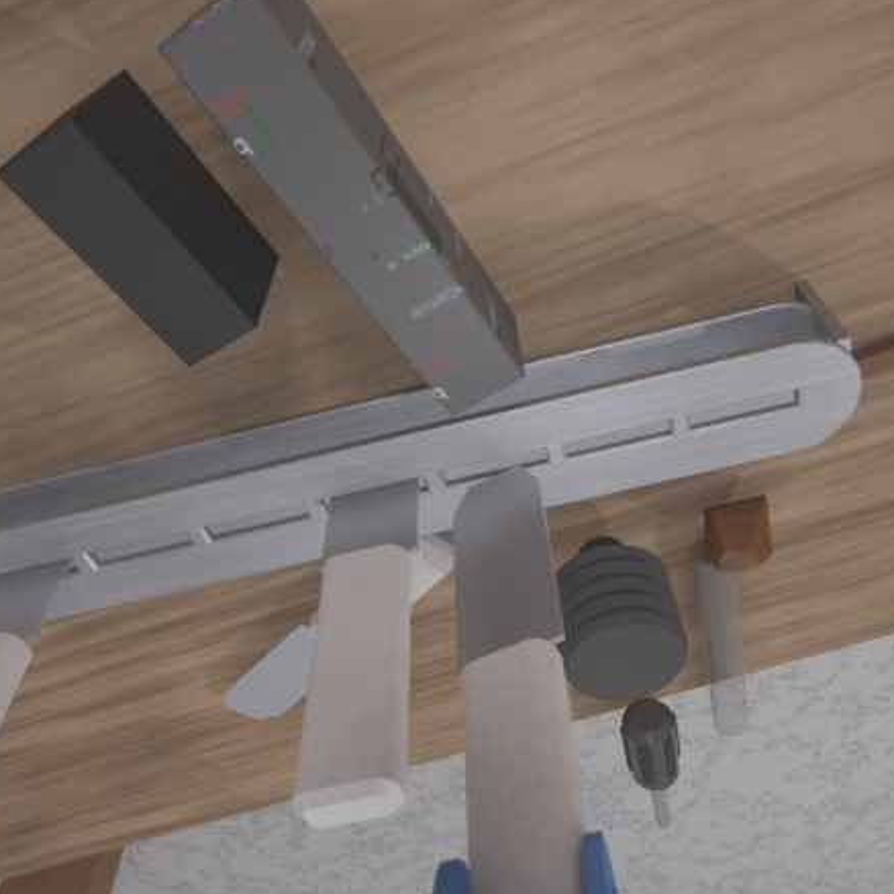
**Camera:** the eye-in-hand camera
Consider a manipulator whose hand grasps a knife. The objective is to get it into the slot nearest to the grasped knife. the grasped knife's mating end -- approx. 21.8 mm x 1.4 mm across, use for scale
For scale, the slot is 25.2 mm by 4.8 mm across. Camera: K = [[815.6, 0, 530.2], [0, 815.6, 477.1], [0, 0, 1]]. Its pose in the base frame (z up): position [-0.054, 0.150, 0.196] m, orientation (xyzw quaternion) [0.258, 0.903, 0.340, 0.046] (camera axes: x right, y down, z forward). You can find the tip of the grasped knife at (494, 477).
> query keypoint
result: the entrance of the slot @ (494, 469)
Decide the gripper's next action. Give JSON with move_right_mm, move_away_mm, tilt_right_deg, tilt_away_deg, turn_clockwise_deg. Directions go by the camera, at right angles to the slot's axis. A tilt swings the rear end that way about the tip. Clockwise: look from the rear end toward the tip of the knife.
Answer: {"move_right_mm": 0.3, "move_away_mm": -0.2, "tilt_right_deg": 0, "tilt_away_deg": 0, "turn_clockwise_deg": 14}
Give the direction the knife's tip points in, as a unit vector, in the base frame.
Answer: [0.00, 0.00, -1.00]
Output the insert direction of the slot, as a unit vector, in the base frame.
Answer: [0.00, 0.00, -1.00]
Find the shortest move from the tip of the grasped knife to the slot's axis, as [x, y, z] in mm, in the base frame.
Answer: [-0.4, 0.0, 0.0]
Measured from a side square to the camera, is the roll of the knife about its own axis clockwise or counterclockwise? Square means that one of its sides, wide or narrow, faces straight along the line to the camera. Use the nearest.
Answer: counterclockwise
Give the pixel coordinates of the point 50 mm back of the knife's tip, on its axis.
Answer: (510, 648)
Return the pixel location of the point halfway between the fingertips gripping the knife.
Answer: (530, 866)
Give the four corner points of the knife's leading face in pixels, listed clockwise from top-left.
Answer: (468, 487), (518, 465), (520, 467), (470, 489)
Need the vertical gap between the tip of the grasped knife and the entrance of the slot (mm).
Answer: 3 mm
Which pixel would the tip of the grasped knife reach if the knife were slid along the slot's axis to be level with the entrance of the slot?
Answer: (493, 470)
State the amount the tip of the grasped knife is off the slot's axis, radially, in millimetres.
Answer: 0 mm
